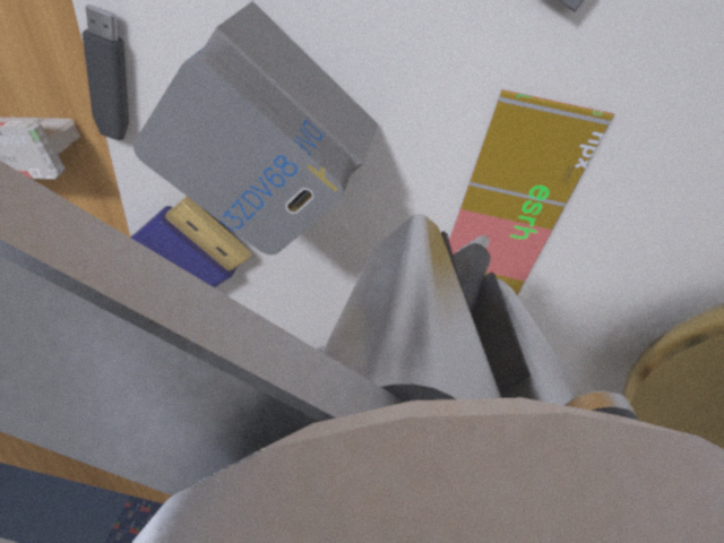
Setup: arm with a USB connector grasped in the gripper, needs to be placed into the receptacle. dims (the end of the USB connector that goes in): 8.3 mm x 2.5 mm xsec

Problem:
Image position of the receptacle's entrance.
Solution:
[299, 201]

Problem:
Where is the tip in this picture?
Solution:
[472, 246]

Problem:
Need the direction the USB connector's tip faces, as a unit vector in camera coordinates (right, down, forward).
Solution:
[0.38, -0.47, 0.80]

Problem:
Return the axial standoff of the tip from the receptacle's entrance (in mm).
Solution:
10.5 mm

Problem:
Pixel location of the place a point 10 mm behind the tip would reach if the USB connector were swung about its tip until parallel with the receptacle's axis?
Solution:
[471, 278]

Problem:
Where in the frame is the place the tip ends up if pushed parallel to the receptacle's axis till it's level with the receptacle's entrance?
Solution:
[473, 218]

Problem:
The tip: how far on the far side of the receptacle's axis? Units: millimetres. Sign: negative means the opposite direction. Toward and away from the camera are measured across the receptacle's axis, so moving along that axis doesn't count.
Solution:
-8.2

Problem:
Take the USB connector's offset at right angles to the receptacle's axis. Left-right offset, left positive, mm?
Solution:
-41.2 mm

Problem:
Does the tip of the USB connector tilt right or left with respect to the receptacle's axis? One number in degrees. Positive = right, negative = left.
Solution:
+13.8

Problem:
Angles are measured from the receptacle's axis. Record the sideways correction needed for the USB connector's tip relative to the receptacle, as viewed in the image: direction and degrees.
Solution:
Left, 13.8°

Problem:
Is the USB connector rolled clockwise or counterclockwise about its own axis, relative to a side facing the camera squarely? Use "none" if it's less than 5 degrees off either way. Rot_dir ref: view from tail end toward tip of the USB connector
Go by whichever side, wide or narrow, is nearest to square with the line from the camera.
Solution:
Clockwise

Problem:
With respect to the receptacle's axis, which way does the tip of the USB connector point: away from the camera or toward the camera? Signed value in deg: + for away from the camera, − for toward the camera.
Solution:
+9.0

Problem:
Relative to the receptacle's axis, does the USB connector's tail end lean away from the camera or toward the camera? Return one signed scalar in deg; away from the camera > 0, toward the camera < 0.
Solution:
-9.0
